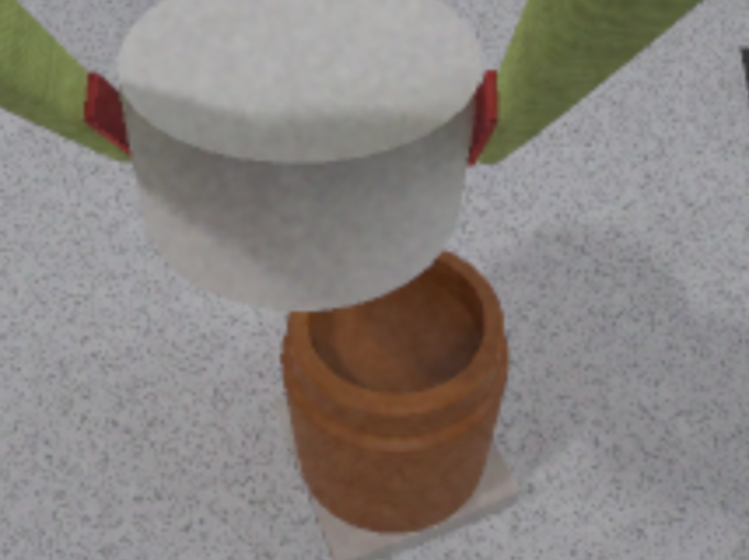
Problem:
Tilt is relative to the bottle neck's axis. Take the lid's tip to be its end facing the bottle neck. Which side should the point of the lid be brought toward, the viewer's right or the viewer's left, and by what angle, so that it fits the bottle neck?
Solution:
The viewer's right, 3°
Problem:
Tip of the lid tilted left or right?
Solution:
Left
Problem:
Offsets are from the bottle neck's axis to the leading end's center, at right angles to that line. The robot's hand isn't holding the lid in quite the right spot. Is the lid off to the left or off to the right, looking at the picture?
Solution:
It's off to the left.
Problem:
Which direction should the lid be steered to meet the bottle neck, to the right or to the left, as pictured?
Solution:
It should be steered to the right.
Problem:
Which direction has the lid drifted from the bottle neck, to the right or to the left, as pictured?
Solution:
It has drifted to the left.
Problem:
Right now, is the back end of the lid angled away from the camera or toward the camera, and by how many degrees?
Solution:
Away from the camera, 2 degrees
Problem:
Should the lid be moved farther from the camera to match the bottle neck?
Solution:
Yes
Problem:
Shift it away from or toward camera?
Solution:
Away
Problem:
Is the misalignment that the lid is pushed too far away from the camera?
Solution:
No
